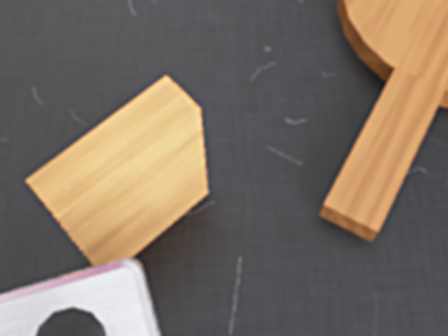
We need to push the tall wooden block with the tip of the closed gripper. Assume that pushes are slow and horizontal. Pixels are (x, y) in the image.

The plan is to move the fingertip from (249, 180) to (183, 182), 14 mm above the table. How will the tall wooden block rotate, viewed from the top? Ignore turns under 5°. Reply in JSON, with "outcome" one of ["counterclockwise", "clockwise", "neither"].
{"outcome": "counterclockwise"}
